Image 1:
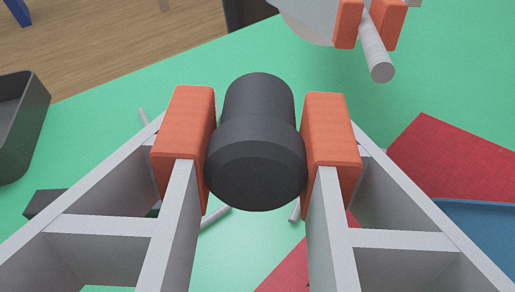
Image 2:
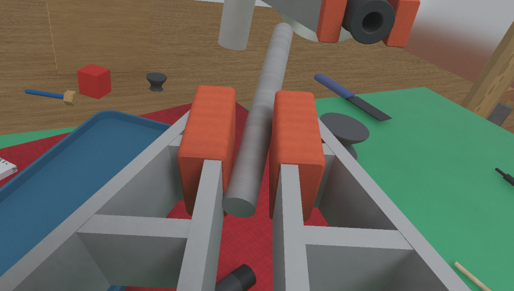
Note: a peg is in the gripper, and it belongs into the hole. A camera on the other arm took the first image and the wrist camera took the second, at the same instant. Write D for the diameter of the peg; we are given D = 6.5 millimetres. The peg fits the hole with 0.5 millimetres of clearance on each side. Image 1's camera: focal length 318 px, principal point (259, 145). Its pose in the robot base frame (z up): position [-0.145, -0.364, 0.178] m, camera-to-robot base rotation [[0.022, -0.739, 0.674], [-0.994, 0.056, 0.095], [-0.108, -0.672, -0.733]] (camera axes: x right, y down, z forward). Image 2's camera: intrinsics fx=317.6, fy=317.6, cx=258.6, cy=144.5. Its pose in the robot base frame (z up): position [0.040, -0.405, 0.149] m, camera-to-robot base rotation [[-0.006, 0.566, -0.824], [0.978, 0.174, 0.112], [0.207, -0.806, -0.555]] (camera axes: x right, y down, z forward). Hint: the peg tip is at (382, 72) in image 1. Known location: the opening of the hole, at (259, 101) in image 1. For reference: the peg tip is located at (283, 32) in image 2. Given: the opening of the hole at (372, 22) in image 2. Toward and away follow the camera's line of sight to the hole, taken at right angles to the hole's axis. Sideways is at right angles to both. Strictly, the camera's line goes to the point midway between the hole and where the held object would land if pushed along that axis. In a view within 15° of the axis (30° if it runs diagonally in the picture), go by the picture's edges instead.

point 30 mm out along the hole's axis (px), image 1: (262, 44)
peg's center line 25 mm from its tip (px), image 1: (372, 45)
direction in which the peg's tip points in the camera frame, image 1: [-0.17, 0.57, -0.81]
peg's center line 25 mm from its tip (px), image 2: (272, 74)
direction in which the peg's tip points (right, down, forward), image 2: [0.17, -0.71, 0.68]
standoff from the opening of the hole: 16.7 mm
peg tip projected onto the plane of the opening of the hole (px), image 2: (281, 17)
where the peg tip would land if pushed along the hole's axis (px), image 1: (400, 109)
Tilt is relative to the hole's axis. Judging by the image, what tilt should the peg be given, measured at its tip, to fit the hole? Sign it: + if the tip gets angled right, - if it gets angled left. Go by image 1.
5°
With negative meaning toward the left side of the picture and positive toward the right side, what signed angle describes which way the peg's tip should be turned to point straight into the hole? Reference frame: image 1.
+5°
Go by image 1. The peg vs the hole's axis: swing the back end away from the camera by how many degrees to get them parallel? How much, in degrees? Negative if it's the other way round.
-11
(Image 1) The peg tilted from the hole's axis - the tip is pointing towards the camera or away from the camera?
towards
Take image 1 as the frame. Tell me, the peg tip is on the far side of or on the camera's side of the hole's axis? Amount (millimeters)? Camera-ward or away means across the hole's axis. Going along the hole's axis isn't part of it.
far side, 12.1 mm
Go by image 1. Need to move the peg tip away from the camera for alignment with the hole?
no
